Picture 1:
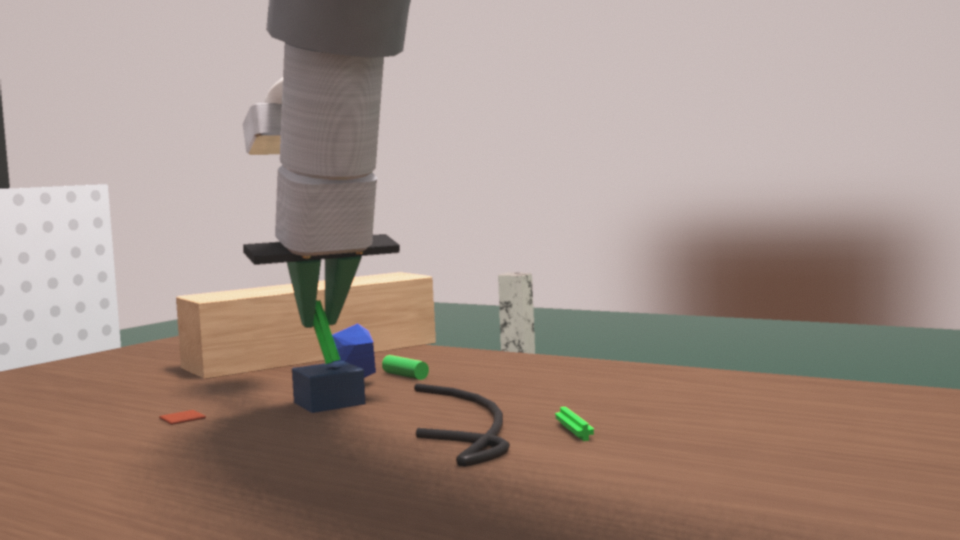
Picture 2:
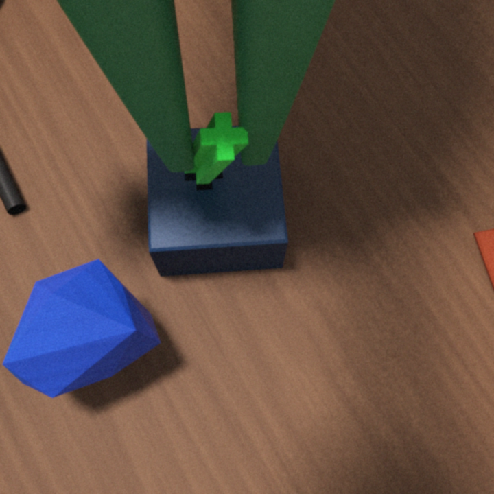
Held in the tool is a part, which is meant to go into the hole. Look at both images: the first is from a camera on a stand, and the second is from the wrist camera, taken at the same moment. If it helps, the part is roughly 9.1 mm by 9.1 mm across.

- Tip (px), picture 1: (333,361)
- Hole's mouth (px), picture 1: (333,368)
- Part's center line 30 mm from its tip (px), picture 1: (318,317)
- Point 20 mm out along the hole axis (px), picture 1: (331,337)
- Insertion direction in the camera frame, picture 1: [0.04, 0.99, 0.10]
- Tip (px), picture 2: (201,166)
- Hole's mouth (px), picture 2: (203,172)
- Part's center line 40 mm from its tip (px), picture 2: (224,136)
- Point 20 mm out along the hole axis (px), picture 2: (198,134)
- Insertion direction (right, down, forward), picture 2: [-0.01, 0.33, 0.94]
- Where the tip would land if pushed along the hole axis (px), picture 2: (202,173)
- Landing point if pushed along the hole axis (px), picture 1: (333,368)
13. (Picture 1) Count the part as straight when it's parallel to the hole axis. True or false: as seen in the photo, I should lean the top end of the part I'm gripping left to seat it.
False
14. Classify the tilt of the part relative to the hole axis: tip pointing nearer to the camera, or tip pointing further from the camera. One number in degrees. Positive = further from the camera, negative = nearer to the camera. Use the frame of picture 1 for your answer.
-15
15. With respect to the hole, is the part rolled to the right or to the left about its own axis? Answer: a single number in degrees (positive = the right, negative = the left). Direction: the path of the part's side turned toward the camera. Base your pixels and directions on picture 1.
1
